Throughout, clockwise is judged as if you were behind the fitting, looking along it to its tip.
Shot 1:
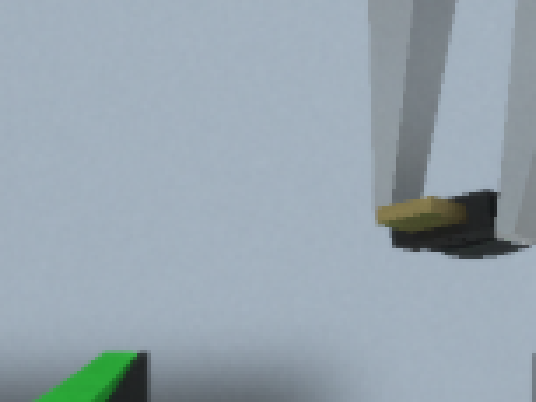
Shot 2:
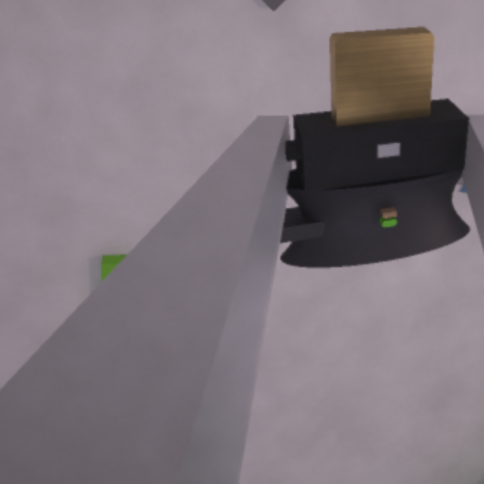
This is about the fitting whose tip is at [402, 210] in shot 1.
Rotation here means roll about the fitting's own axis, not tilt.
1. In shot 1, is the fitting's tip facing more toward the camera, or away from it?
toward

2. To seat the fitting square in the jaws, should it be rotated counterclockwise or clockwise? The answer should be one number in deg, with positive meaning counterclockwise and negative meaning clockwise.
+15

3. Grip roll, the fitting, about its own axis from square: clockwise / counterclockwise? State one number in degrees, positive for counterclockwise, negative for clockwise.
-15
